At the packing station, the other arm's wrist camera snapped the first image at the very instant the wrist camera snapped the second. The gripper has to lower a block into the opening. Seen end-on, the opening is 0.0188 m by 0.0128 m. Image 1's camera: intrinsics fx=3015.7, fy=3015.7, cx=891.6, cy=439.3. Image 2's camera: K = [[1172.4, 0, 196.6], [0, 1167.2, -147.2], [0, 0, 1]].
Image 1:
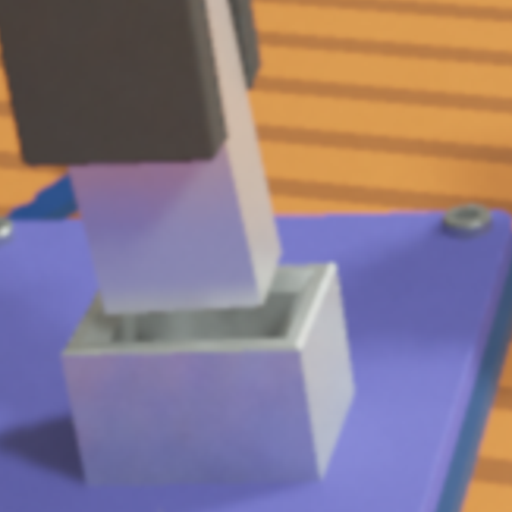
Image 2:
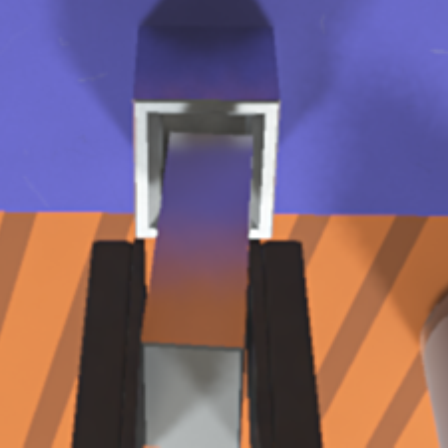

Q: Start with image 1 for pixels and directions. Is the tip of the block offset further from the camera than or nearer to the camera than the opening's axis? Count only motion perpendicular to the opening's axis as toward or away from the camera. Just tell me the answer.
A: further
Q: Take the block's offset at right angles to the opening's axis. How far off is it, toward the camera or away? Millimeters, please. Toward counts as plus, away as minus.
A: -1 mm
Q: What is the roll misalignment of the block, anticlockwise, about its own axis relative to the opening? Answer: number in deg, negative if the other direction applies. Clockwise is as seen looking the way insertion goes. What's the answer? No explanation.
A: 0.8
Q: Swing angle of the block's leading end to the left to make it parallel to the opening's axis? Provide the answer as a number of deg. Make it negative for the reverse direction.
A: 3.0
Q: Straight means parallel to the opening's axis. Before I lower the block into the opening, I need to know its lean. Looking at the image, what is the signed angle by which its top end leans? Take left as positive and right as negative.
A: 3.0°
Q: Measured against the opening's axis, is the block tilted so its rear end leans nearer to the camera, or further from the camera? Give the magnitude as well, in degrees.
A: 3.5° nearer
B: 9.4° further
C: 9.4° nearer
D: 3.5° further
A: A
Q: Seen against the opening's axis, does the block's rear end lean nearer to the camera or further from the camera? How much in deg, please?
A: nearer, 3.5°
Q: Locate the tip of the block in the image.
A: (195, 285)
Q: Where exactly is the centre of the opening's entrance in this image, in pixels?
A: (200, 306)
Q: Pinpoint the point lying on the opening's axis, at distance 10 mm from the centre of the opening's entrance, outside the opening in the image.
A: (186, 224)
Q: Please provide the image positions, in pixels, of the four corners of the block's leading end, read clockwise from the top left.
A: (129, 263), (281, 254), (263, 307), (106, 316)
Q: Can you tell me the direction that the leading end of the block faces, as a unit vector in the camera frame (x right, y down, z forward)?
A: [0.07, 0.83, 0.56]
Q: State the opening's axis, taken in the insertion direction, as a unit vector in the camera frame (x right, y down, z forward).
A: [0.04, 0.87, 0.50]
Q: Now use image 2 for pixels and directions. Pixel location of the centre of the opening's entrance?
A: (205, 172)
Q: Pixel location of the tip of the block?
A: (211, 180)
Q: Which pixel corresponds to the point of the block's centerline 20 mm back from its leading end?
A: (201, 292)
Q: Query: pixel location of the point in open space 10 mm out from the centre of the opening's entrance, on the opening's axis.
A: (205, 226)
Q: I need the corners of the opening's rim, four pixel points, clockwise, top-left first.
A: (159, 121), (252, 122), (248, 221), (159, 220)
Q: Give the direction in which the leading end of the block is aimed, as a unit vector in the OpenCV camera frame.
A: [0.07, -0.45, 0.89]
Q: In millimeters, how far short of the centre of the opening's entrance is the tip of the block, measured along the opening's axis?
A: 2 mm
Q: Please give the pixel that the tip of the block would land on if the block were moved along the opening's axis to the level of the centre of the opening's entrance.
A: (211, 170)
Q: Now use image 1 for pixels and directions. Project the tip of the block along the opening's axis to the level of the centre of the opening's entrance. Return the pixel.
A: (198, 302)
